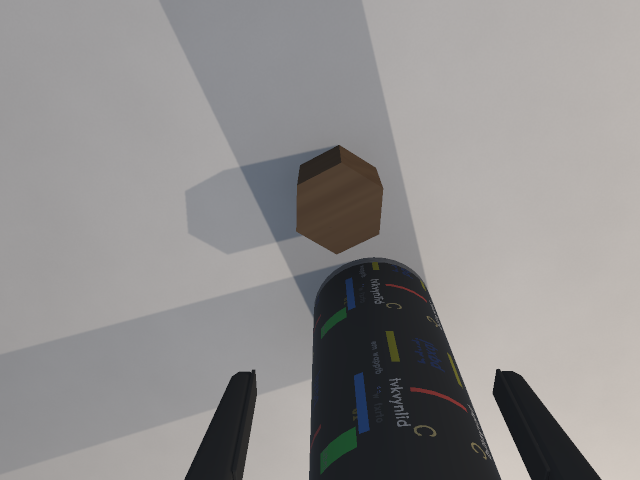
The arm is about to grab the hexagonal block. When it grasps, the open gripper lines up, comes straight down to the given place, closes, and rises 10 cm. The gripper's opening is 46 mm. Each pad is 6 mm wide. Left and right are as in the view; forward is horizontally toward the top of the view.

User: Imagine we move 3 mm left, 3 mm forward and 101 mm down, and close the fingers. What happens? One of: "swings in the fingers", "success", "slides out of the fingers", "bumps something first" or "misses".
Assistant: success

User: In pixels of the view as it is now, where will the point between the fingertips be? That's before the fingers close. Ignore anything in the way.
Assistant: (340, 197)

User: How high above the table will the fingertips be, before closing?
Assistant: 19 mm

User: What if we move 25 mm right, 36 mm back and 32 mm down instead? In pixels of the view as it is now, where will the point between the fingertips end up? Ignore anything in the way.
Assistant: (449, 411)

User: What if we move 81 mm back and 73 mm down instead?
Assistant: (348, 427)

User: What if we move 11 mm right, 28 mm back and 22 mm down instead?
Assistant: (407, 414)

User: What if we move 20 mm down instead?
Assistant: (367, 325)

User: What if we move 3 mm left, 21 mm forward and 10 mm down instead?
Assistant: (360, 262)

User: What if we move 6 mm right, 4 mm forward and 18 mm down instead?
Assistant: (397, 314)

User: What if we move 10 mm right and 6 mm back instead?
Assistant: (422, 406)
